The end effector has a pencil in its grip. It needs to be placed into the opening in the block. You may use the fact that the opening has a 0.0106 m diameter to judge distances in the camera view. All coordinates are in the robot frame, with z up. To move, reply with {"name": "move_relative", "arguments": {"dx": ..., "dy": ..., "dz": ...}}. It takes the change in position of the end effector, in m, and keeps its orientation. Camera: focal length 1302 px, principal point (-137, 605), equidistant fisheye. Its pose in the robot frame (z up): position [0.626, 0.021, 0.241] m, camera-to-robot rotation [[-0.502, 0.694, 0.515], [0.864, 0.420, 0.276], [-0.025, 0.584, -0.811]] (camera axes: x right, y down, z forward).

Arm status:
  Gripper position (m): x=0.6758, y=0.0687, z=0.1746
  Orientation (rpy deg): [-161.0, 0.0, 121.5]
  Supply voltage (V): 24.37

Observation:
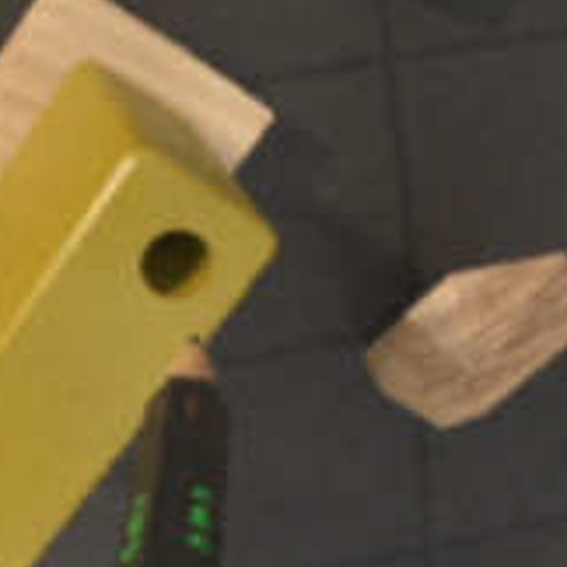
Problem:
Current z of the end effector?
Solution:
0.1746
